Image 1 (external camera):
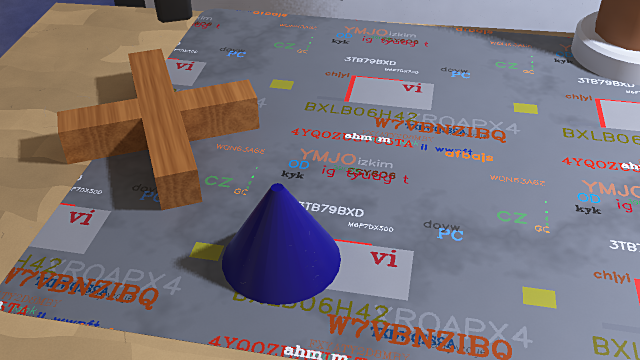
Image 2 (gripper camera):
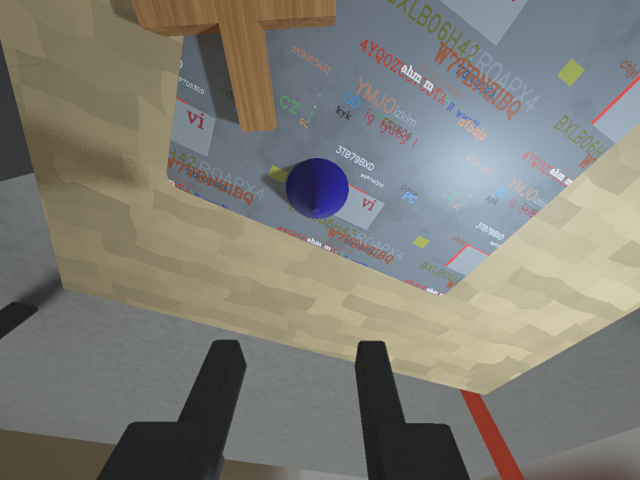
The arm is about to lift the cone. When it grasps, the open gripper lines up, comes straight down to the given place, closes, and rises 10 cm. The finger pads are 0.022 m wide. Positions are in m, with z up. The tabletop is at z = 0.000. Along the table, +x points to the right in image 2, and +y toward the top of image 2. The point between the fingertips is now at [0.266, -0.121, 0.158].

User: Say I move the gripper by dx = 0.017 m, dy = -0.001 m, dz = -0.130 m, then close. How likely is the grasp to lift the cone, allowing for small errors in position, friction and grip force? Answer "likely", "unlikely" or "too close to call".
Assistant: unlikely

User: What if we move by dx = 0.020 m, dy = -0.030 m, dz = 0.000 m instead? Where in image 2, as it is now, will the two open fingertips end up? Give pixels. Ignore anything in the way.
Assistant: [292, 384] and [389, 384]

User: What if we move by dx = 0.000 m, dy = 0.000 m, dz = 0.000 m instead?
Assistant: [244, 352] and [356, 352]

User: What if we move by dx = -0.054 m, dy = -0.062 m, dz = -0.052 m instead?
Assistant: [210, 334] and [274, 334]

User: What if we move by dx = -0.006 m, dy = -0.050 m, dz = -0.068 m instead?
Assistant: [271, 308] and [333, 308]
